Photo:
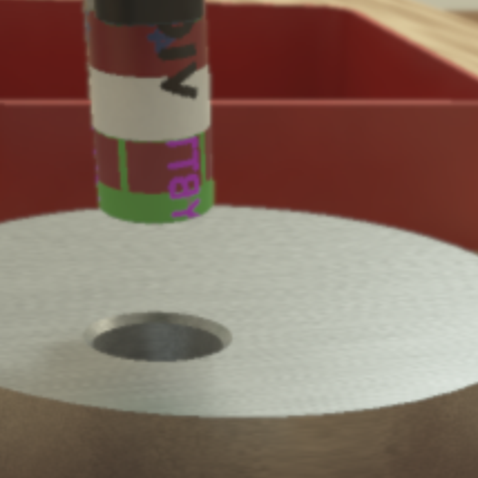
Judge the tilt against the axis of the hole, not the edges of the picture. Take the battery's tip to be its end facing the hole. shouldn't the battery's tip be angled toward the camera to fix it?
yes
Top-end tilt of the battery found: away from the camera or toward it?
The top end is tilted 5° toward the camera.
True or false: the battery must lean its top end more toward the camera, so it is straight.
False
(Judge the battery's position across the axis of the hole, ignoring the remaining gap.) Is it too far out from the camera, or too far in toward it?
Too far out from the camera, 11 mm.
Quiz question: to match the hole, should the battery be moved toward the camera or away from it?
Toward it
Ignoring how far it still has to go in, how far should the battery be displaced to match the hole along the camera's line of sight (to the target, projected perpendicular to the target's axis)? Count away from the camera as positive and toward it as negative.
-11 mm
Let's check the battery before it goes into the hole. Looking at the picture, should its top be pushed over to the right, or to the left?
Right
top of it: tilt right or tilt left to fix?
right
